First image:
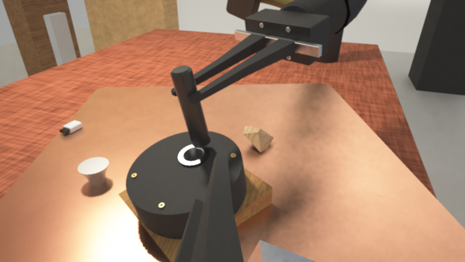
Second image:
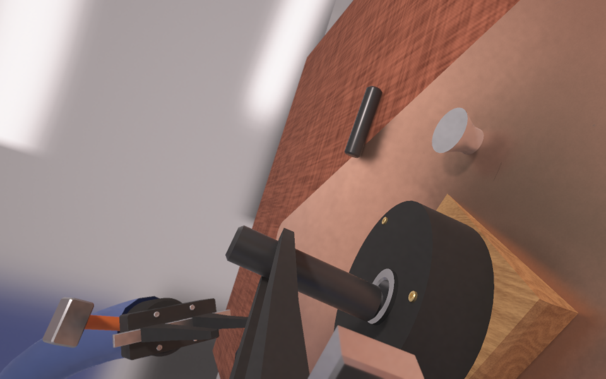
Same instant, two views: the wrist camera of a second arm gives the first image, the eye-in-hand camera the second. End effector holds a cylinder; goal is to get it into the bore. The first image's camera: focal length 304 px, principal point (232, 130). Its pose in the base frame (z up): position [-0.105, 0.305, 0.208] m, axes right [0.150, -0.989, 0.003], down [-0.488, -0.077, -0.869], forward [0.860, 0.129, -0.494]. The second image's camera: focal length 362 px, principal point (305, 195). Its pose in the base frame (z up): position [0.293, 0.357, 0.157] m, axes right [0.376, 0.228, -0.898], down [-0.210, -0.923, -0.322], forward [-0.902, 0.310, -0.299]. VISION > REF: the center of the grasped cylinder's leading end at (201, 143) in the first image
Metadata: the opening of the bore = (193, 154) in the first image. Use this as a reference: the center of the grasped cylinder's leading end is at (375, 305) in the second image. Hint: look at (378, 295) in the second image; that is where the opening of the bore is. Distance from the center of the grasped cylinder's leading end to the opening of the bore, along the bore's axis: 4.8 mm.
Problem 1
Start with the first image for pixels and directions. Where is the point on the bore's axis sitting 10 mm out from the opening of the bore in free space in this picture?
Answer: (191, 145)
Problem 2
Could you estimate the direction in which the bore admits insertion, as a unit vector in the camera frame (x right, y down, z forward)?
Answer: [0.14, 0.79, 0.59]
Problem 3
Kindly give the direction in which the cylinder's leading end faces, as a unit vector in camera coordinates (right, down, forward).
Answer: [0.17, 0.80, 0.58]
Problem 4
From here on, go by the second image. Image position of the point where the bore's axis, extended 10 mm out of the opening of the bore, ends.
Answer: (362, 288)
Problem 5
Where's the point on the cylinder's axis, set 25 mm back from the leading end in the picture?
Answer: (330, 285)
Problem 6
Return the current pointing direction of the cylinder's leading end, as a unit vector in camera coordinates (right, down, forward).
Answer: [0.90, 0.43, 0.13]
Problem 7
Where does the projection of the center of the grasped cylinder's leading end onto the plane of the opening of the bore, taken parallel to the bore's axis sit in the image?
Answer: (383, 308)
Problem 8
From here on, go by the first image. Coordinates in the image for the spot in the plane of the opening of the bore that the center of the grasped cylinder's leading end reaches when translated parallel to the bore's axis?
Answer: (202, 147)
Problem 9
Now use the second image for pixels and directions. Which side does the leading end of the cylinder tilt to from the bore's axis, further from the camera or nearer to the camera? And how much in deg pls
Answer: further, 0.7°
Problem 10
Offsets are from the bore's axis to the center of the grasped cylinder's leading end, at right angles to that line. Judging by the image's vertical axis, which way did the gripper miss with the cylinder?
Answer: Down
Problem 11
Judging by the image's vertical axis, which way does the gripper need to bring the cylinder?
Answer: Up
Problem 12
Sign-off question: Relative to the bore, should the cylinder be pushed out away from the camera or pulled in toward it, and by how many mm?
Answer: Out away from the camera, 10.9 mm
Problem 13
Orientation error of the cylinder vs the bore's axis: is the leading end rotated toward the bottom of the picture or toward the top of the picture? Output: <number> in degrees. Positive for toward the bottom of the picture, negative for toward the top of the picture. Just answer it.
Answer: 1.5
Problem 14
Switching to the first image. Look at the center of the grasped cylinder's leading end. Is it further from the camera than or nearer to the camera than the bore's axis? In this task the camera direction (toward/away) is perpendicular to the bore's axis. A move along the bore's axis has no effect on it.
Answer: further
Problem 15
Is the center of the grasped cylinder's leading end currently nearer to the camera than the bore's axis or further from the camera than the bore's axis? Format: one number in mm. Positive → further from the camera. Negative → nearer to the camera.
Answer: 6.5
